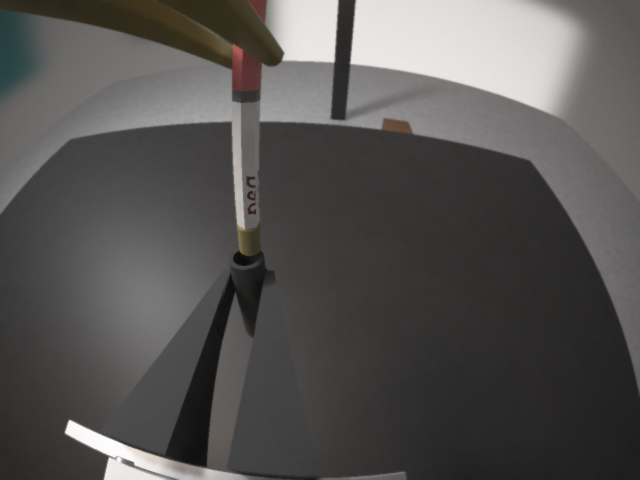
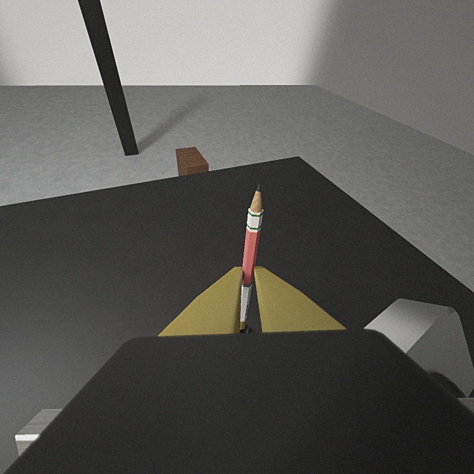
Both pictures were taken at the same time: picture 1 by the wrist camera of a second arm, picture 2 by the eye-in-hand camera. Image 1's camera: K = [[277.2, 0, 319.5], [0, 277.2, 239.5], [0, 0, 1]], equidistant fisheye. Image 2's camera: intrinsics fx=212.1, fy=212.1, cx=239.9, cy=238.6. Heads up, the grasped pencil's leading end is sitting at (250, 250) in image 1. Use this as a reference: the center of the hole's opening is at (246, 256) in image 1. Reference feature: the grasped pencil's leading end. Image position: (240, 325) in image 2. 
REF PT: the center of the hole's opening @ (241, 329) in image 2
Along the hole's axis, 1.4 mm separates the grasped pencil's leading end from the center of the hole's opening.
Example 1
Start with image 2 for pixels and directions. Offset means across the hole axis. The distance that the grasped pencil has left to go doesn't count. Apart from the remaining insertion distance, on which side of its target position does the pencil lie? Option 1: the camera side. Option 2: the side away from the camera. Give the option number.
2
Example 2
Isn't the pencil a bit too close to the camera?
No
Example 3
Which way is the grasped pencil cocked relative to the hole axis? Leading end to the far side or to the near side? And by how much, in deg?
far side, 0.3°
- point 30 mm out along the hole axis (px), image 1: (236, 187)
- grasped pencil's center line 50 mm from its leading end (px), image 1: (245, 125)
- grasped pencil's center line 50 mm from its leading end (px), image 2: (245, 290)
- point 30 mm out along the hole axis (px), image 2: (240, 309)
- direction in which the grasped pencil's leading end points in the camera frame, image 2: [-0.07, 0.80, 0.60]
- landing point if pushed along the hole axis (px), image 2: (240, 326)
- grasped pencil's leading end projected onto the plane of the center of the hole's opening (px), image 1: (250, 253)
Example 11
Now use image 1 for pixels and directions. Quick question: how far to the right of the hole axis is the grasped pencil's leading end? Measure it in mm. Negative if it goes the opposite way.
2.1
